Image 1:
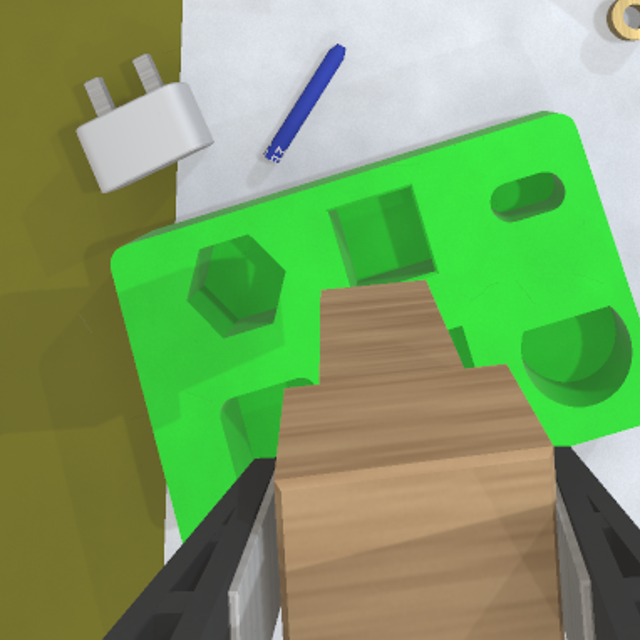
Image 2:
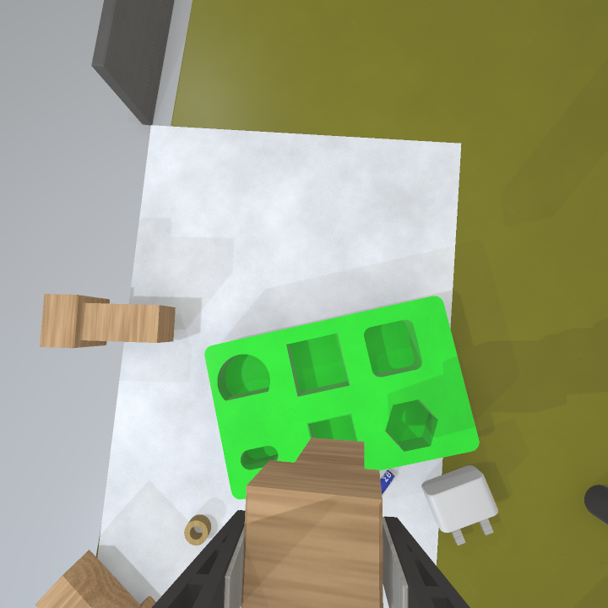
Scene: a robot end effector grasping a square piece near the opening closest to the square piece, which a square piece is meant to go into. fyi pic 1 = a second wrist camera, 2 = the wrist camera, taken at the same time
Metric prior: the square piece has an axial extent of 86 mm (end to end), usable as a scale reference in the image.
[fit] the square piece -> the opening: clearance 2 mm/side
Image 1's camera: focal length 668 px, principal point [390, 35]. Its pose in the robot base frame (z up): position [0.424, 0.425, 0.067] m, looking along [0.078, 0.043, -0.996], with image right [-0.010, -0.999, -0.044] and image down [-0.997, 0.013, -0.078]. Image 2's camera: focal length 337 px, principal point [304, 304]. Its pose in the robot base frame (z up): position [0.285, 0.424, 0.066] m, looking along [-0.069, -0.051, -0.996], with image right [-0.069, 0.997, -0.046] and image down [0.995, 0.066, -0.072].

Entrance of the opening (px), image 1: [381, 241]
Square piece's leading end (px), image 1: [376, 337]
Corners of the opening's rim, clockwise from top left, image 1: [327, 212], [409, 187], [435, 271], [352, 297]
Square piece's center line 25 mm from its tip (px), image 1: [385, 385]
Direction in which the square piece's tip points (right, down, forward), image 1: [-0.10, 0.01, 0.99]
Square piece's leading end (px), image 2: [337, 467]
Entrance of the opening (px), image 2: [334, 441]
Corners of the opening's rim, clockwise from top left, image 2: [308, 424], [351, 415], [361, 459], [318, 468]
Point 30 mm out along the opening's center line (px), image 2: [337, 457]
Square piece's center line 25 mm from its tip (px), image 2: [332, 485]
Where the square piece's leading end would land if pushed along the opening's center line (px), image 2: [332, 428]
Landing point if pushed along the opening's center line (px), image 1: [388, 267]
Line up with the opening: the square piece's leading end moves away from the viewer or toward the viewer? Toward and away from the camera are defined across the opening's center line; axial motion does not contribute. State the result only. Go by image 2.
Away
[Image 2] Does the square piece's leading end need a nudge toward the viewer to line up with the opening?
No
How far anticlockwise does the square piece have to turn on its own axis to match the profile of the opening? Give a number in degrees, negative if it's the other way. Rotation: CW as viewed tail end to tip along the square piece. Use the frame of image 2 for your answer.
13.6
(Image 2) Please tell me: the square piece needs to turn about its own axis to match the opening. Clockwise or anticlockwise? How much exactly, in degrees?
13.6° anticlockwise
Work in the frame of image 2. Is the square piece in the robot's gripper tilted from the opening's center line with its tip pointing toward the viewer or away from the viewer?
Away
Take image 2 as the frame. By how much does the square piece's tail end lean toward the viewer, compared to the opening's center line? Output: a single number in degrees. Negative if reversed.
5.3
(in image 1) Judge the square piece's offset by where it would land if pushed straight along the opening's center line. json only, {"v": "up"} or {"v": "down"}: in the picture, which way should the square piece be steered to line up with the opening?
{"v": "up"}
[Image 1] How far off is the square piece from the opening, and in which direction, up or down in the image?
9.3 mm down
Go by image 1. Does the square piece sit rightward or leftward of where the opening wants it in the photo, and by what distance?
Rightward, 2.8 mm
